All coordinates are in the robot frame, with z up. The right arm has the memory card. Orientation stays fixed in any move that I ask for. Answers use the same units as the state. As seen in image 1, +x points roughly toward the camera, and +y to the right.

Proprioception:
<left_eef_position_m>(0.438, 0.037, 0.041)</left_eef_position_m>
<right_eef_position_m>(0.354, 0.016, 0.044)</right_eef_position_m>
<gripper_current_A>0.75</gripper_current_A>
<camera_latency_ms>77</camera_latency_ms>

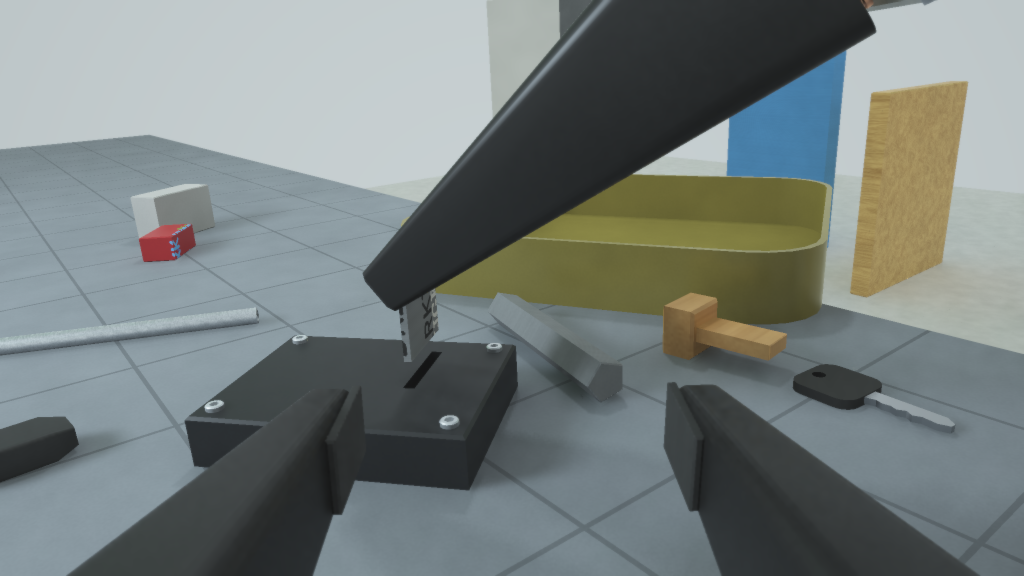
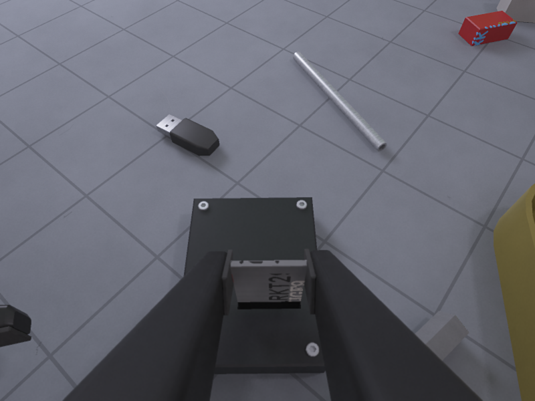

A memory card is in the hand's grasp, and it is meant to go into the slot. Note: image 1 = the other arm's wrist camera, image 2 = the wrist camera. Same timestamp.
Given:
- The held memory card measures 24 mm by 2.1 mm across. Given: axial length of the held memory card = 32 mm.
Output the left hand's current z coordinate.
0.041
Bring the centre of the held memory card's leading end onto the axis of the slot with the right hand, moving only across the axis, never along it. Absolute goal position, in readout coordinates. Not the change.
(0.354, 0.016, 0.044)
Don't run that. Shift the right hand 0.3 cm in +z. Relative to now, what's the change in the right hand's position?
(0.000, 0.000, 0.003)
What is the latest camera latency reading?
77 ms
